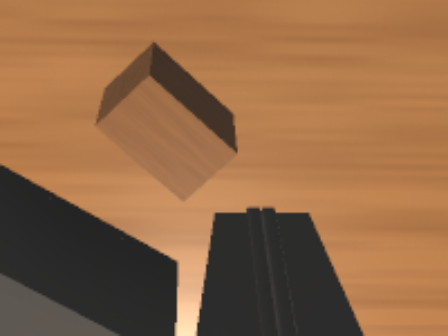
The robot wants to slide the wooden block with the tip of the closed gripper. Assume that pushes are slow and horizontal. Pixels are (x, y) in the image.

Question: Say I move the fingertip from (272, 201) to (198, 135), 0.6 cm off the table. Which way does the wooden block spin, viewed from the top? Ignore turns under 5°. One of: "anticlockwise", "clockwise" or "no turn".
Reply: no turn
